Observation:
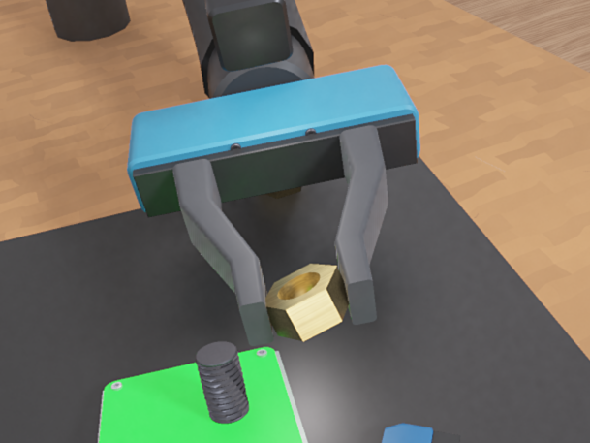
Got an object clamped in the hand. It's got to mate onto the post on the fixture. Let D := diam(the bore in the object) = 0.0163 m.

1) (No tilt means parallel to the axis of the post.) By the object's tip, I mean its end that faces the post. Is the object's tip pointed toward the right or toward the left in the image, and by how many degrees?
Toward the right, 17°
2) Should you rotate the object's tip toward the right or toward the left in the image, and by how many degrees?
Toward the left, 17°
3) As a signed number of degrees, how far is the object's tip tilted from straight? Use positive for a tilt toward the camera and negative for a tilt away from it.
+4°
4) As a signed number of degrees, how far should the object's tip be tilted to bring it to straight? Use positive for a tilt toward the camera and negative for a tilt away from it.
-4°
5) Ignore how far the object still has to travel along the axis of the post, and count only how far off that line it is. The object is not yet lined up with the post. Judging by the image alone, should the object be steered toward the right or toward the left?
Toward the left
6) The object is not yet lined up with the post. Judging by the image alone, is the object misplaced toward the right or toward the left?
Toward the right
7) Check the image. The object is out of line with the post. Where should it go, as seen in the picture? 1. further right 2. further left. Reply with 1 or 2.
2
